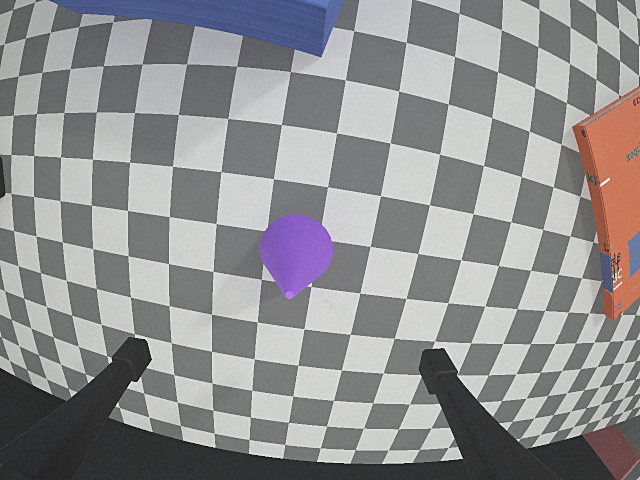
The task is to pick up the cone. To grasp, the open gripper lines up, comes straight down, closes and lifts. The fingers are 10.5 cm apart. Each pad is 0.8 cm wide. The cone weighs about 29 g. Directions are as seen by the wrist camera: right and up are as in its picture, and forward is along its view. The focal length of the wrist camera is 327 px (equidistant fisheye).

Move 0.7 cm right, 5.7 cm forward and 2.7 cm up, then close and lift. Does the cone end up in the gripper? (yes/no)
yes

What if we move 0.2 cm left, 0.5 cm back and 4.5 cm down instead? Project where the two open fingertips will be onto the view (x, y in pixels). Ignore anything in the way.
(156, 448) and (407, 461)

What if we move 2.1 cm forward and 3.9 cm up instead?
(167, 248) and (409, 254)

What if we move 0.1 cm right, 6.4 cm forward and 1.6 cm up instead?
(203, 288) and (389, 293)

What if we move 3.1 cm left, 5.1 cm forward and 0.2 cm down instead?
(146, 320) and (333, 331)
